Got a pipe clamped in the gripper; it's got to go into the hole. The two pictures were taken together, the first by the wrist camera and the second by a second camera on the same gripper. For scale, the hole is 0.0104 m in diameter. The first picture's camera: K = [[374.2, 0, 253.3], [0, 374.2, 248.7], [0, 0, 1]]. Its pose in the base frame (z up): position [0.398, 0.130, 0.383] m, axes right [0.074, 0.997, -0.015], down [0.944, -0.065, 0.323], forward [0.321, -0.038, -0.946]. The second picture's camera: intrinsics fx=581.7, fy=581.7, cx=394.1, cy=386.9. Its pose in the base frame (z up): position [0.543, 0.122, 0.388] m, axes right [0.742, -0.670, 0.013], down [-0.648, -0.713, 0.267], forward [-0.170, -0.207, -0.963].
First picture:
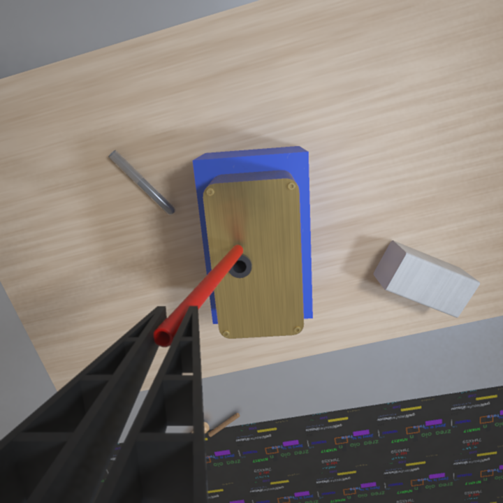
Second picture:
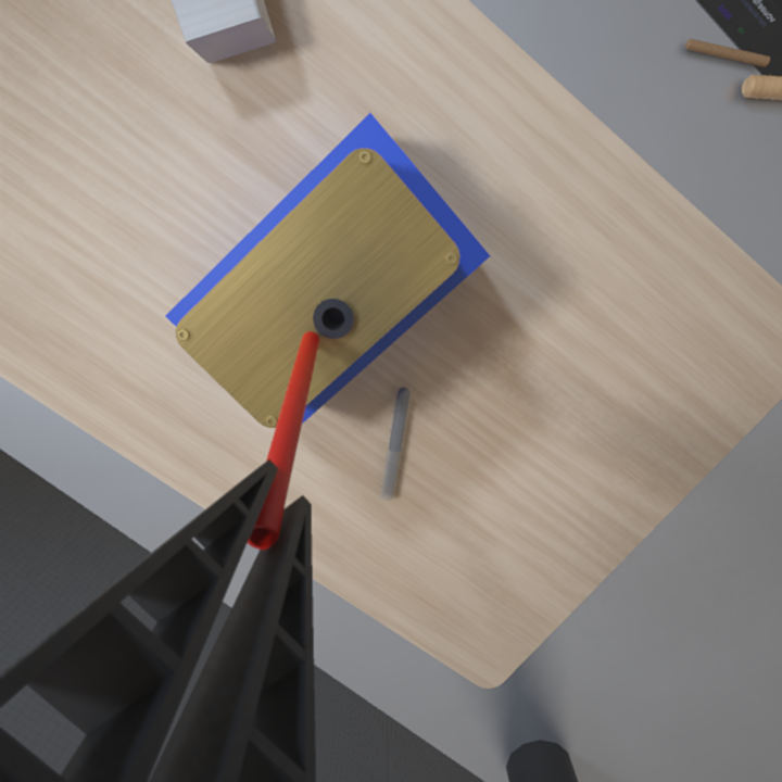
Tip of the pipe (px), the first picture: (237, 250)
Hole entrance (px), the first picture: (239, 266)
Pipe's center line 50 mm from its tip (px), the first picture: (220, 270)
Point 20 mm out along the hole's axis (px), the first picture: (238, 277)
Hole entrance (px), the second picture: (333, 318)
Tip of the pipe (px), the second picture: (310, 339)
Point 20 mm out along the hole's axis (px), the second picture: (328, 326)
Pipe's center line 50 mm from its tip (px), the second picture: (298, 386)
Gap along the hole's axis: 0.23 cm
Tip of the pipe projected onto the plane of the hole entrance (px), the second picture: (311, 338)
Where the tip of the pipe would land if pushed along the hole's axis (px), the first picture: (238, 249)
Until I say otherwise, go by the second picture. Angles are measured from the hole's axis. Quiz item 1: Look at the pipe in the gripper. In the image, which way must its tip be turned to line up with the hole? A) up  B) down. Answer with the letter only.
B
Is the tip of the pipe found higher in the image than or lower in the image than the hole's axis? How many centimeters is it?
Lower, 0.91 cm
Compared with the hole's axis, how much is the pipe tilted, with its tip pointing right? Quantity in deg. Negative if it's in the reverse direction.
-2
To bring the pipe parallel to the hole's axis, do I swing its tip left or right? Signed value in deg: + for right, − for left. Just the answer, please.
2
